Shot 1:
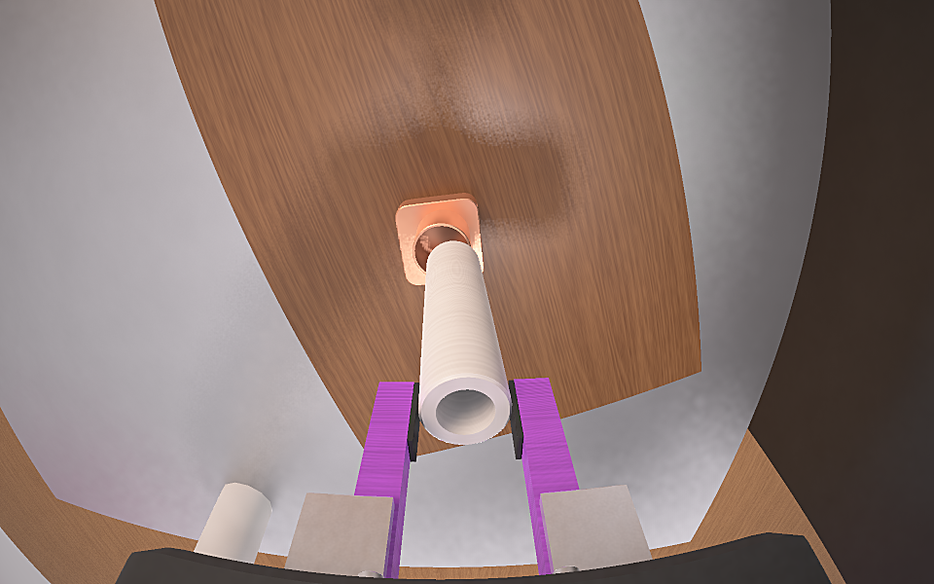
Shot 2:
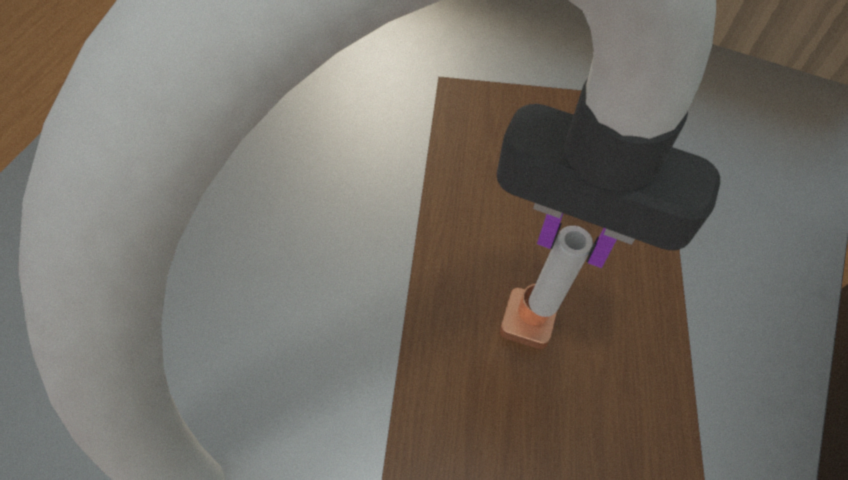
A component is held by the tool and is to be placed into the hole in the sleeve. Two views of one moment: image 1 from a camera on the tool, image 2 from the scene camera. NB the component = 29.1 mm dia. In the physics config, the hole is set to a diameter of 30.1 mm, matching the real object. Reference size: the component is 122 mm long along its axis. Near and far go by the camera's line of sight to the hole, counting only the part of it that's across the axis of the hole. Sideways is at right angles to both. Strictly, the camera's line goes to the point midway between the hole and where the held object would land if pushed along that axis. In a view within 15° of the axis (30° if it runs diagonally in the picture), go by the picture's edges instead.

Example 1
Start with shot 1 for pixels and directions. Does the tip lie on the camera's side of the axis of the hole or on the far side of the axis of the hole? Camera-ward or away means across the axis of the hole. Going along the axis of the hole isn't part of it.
far side

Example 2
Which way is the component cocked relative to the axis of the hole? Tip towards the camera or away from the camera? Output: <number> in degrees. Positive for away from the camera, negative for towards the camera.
0

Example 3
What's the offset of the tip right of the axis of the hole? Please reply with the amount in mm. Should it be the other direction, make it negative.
+7

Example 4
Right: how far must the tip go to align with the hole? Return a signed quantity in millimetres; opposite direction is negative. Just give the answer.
-7

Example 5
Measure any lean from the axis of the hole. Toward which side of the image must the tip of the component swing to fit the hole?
Right

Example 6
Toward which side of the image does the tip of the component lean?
Left
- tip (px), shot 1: [453, 266]
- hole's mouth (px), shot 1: [441, 252]
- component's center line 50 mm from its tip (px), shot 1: [456, 307]
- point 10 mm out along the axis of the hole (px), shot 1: [441, 258]
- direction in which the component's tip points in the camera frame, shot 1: [-0.04, -0.41, 0.91]
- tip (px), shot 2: [543, 303]
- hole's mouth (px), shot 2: [538, 298]
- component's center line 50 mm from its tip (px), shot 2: [555, 280]
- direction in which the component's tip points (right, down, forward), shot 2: [-0.06, 0.51, 0.86]
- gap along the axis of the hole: 6 mm
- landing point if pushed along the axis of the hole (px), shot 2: [542, 305]
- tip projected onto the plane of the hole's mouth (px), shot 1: [453, 262]

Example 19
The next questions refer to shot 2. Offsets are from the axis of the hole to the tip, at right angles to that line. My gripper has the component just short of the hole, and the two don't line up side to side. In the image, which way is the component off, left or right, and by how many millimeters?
Right, 6 mm

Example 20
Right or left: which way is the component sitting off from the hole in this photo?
right

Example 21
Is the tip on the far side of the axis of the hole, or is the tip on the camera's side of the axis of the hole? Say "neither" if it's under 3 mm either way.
camera's side
